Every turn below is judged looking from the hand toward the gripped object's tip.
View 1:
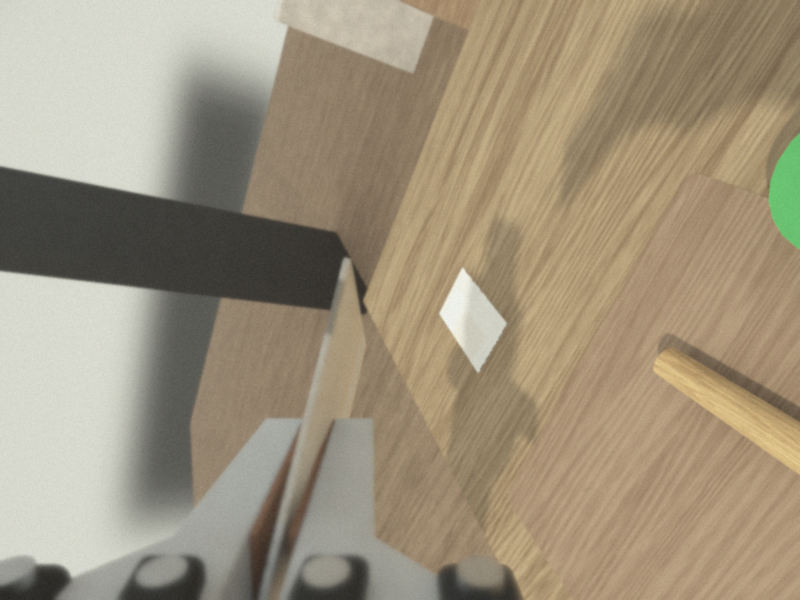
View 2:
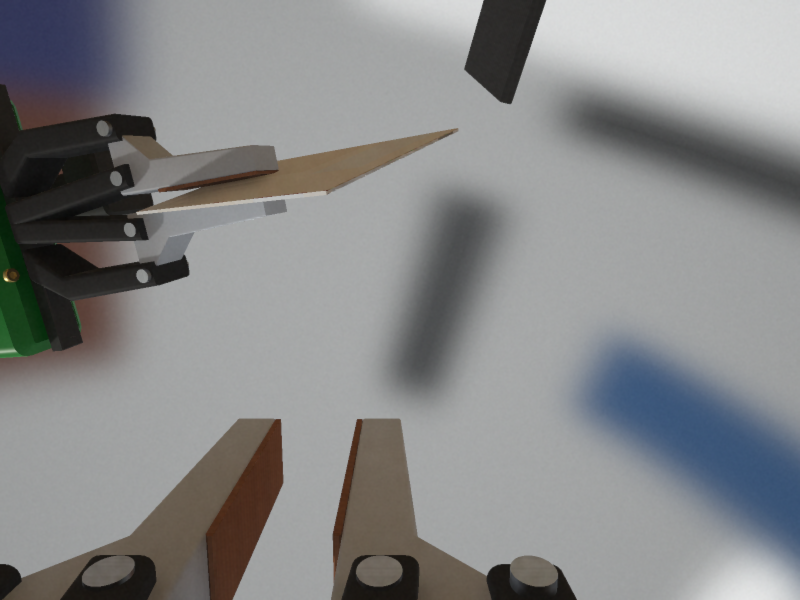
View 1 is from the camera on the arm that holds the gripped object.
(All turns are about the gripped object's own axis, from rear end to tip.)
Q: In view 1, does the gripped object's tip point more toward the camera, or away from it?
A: away

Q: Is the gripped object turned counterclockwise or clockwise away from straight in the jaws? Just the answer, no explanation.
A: clockwise
